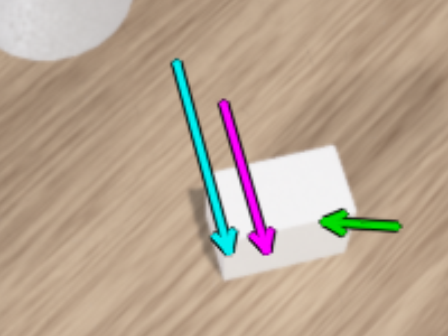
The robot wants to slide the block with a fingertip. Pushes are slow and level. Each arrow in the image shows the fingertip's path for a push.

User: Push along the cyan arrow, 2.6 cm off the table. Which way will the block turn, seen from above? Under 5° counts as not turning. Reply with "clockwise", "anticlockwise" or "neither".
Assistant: anticlockwise
